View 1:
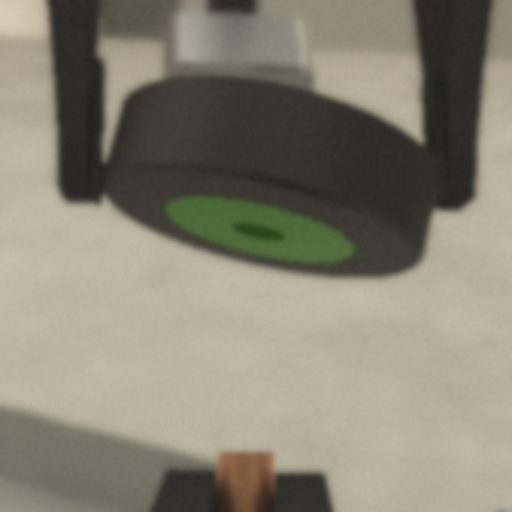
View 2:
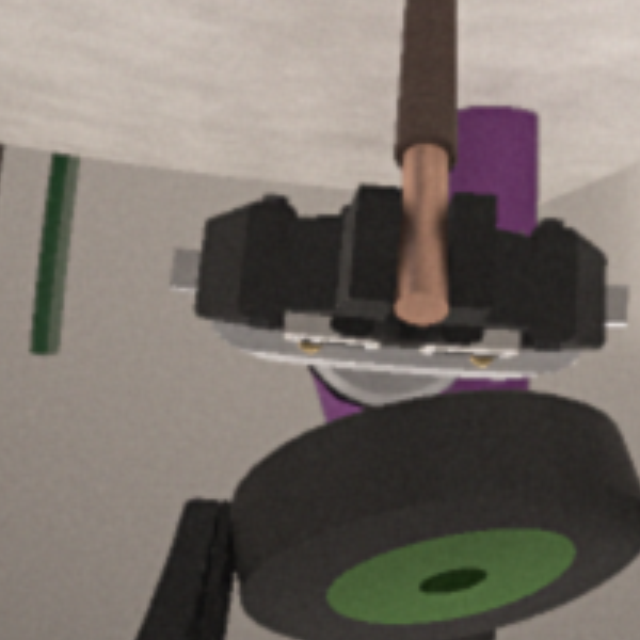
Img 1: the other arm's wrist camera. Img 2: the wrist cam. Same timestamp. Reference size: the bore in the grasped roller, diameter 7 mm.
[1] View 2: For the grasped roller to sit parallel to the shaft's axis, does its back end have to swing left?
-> Yes
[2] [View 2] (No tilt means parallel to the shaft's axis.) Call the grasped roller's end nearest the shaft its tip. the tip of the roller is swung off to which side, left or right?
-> left
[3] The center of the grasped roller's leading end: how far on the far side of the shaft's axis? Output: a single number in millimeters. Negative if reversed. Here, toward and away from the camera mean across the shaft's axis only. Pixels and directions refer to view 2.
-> -3.0
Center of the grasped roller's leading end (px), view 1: (258, 232)
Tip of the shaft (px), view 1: (246, 451)
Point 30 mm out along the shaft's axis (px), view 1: (250, 206)
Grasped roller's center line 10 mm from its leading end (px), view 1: (275, 160)
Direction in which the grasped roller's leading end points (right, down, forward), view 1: [-0.22, 0.95, -0.20]
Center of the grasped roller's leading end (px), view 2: (430, 490)
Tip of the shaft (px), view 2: (421, 308)
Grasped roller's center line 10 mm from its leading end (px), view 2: (450, 571)
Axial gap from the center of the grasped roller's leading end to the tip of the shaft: 27.5 mm
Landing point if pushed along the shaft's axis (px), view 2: (432, 295)
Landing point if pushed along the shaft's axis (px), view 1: (255, 451)
